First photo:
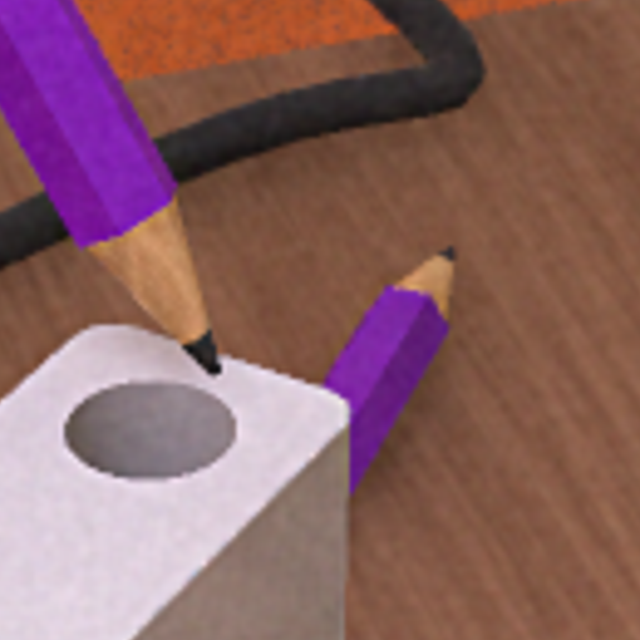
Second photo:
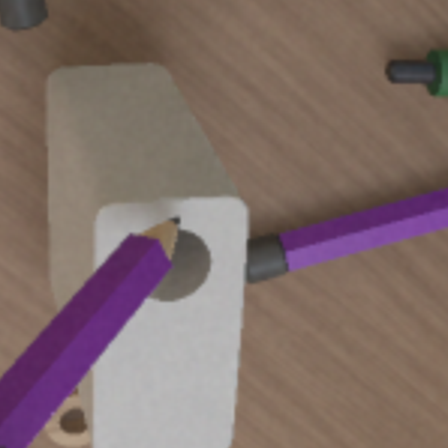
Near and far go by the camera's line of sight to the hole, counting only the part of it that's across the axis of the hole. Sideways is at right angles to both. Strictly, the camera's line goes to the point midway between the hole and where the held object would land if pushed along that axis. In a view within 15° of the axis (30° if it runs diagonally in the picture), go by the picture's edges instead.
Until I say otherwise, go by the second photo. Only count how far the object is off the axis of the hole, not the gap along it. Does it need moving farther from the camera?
Yes.
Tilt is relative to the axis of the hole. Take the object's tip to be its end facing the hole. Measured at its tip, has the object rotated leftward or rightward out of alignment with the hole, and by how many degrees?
Rightward, 30°
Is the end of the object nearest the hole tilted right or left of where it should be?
right
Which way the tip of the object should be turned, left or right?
It should be turned to the left.
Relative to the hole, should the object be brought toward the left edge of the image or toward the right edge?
It should be brought toward the left edge.
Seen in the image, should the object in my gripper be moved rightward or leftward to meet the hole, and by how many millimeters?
Leftward, 5 mm
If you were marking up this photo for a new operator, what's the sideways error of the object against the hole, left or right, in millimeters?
Right, 5 mm
